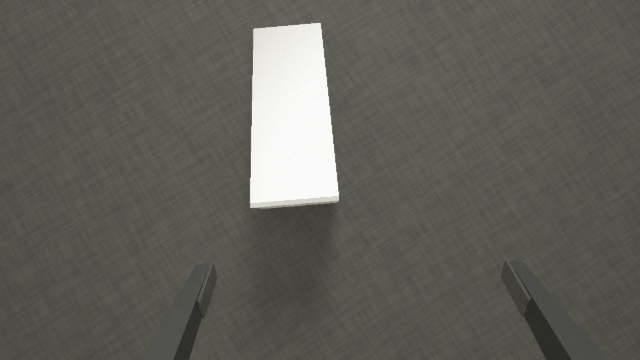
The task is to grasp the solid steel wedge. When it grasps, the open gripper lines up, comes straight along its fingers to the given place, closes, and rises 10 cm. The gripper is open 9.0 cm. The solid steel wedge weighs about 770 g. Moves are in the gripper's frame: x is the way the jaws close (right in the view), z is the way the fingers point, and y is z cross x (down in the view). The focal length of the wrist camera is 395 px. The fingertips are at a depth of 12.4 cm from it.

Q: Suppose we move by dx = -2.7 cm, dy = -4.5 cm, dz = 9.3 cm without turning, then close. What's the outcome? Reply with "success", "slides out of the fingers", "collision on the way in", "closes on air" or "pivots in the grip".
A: closes on air

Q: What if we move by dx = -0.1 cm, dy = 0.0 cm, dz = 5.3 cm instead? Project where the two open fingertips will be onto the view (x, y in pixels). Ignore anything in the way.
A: (241, 183) and (451, 181)

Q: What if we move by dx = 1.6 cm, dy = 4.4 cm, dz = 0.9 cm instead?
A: (277, 337) and (510, 336)

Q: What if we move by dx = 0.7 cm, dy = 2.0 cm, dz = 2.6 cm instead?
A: (256, 261) and (483, 259)

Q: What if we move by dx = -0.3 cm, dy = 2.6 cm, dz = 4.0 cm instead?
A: (238, 249) and (445, 247)

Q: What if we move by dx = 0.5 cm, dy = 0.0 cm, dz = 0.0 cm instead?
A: (232, 270) and (519, 268)

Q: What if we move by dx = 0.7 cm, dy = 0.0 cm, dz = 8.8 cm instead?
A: (269, 147) and (447, 145)

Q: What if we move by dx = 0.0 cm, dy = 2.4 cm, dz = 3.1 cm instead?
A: (241, 261) and (460, 259)

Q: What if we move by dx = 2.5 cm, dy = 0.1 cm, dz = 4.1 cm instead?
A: (302, 200) and (525, 198)
